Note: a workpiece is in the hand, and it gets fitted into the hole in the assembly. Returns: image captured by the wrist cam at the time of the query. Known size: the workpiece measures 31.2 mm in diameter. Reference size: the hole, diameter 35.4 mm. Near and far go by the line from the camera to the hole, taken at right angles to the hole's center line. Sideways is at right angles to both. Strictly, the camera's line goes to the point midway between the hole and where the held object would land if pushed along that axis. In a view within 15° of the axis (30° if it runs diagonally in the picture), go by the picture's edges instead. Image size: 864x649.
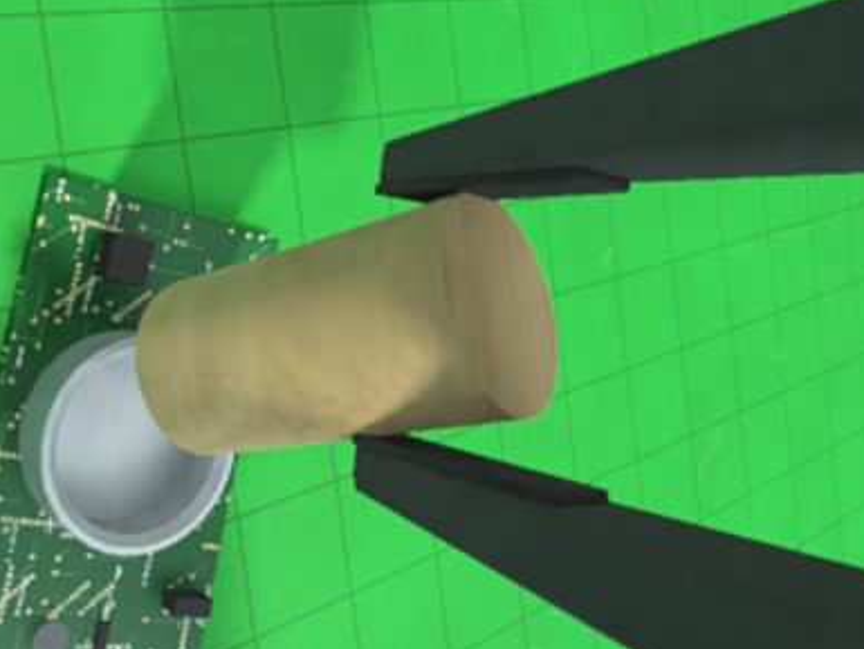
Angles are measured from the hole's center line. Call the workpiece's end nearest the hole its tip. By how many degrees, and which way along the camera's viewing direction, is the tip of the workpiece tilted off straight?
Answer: 10° toward the camera
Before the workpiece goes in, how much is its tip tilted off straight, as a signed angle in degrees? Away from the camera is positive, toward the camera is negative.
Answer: -10°
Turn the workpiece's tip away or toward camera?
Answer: away
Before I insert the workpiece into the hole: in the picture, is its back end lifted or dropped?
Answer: Lifted
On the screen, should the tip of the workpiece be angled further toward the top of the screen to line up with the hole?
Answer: Yes
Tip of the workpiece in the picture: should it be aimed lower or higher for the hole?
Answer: higher
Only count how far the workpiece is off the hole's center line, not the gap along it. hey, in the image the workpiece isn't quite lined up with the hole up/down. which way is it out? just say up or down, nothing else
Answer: up
